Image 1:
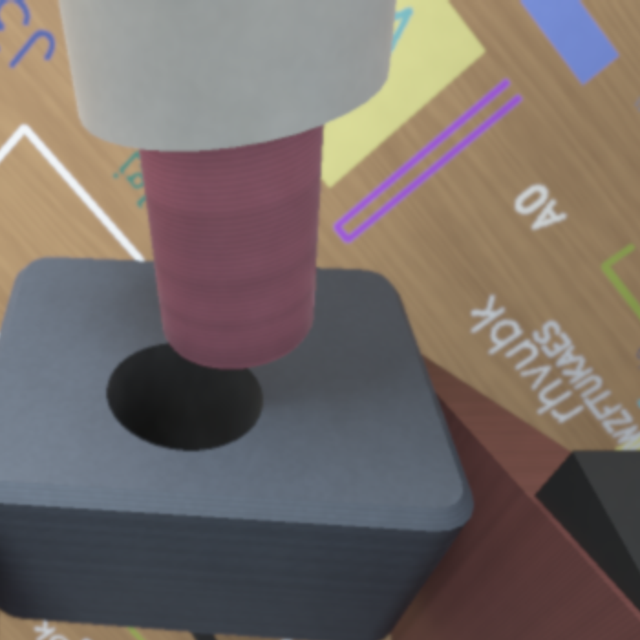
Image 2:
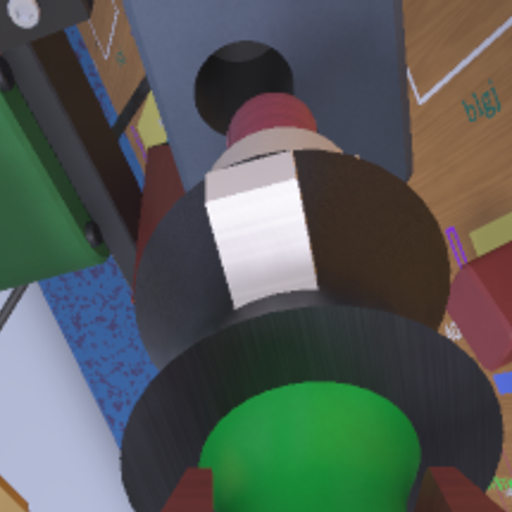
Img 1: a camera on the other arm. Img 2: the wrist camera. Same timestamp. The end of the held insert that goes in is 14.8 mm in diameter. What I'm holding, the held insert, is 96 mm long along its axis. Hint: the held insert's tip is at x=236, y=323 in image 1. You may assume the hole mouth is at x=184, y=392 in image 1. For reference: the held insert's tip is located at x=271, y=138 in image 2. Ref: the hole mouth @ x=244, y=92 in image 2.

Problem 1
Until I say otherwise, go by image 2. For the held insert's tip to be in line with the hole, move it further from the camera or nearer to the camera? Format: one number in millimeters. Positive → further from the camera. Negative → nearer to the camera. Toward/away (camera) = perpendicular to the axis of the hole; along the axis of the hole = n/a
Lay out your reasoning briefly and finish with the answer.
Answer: Image 2: tip at x=271, y=138, hole at x=244, y=92
Image 1: tip at x=236, y=323, hole at x=184, y=392
Let g be the gap along the axis, d the offset away from image 2's camera, and s the offset to the right in image 2
s ≈ 4.0 mm
In image 2 it looks 7.0 mm out along the axis: 0.53 g + 0.85 d - 0.02 s = 7.0
In image 1 it looks 7.5 mm out along the axis: 0.73 g - 0.04 d + 0.69 s = 7.5
Solving: g = 6.7 mm, d = 4.1 mm
=> -4.1
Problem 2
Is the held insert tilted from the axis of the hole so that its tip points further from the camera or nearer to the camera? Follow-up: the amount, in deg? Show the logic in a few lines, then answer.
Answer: If it were straight, the held insert would be seen about 34° from end-on
It's seen about 24° from end-on
Its rear end leans 34 - 24 = 10° nearer to the camera, so its tip points further from the camera
=> Further, 10°
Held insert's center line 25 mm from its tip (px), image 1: x=225, y=52
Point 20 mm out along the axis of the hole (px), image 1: x=204, y=219
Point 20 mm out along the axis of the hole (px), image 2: x=248, y=170
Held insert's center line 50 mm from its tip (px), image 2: x=291, y=317
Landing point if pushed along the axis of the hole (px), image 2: x=269, y=112
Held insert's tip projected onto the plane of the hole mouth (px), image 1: x=227, y=373
